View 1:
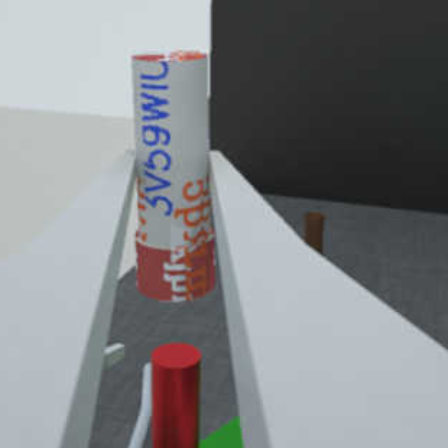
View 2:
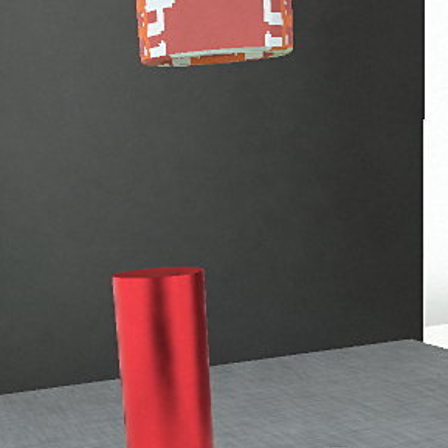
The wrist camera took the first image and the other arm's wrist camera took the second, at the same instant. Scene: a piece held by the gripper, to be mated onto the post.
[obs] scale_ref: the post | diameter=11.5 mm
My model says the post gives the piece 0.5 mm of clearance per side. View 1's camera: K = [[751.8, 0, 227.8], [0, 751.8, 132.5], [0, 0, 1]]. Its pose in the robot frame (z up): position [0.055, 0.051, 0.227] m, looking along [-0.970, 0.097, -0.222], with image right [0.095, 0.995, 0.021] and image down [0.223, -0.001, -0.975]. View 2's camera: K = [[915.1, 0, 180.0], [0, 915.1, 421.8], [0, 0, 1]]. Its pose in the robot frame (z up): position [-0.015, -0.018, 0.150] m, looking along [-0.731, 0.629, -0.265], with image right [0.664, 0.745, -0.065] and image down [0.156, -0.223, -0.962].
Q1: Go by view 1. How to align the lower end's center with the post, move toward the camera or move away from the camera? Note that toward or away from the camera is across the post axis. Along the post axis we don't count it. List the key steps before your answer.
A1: View 1: lower end at [176, 284], post at [176, 355]
View 2: lower end at [216, 58], post at [157, 272]
Let g be the gap along the axis, d the offset away from view 1's camera, and s the offset to the right in view 1
s ≈ -0.1 mm
In view 1 it looks 14.0 mm out along the axis: 0.87 g + 0.49 d = 14.0
In view 2 it looks 7.9 mm across the axis (right is positive): -0.62 d + 0.79 s = 7.9
Solving: g = 23.3 mm, d = -12.9 mm
Answer: away
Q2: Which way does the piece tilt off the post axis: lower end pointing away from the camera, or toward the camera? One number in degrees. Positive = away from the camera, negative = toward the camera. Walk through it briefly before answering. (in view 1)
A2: If it were straight, the piece would be seen about 66° from end-on
It's seen about 64° from end-on
Its top leans 66 - 64 = 2° toward the camera, so its lower end points away from the camera
Answer: 2
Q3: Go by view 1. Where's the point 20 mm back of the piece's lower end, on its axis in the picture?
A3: [173, 193]
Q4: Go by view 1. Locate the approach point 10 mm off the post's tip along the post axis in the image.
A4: [176, 315]
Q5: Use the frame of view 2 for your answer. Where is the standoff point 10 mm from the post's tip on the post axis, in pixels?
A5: [152, 189]
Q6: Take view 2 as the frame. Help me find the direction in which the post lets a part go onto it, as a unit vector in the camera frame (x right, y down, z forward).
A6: [0.06, 0.96, 0.26]
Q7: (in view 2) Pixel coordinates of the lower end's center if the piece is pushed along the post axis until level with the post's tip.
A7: [228, 277]
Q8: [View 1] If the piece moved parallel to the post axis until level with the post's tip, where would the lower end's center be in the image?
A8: [175, 385]
